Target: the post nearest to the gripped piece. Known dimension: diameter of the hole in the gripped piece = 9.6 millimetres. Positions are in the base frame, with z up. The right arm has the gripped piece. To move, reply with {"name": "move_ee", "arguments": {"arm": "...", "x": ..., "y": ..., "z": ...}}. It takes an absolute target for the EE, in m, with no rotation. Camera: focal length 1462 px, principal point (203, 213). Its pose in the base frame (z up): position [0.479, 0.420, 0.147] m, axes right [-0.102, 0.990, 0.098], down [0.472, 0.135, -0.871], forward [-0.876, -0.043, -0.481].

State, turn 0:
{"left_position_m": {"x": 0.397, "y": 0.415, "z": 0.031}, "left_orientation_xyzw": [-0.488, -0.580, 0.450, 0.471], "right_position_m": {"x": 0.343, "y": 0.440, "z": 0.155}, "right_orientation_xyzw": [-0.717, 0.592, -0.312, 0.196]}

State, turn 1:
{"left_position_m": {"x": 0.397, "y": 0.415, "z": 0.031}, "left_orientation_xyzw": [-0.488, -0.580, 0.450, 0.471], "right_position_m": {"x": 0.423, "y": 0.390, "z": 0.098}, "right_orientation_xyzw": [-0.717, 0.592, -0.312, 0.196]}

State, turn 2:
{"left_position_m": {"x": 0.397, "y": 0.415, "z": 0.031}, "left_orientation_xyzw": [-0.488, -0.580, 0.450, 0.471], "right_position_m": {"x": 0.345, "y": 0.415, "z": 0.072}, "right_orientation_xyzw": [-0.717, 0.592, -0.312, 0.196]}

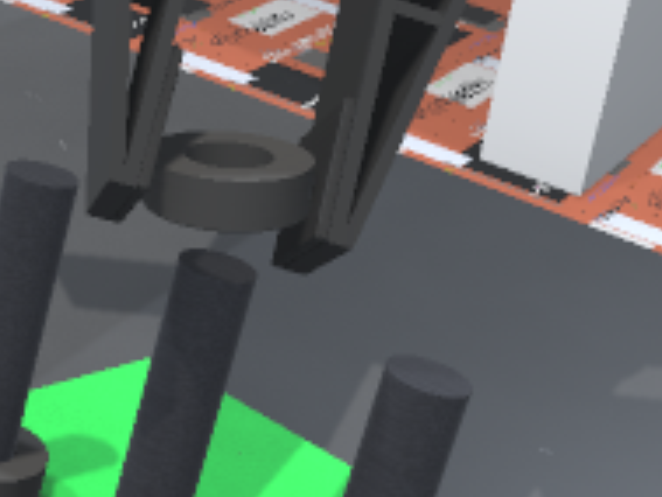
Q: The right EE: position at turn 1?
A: {"x": 0.423, "y": 0.390, "z": 0.098}

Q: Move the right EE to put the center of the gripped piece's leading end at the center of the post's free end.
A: {"name": "move_ee", "arguments": {"arm": "right", "x": 0.343, "y": 0.415, "z": 0.063}}

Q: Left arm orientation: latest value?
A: [-0.488, -0.580, 0.450, 0.471]

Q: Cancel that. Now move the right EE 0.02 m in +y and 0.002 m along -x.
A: {"name": "move_ee", "arguments": {"arm": "right", "x": 0.343, "y": 0.435, "z": 0.072}}
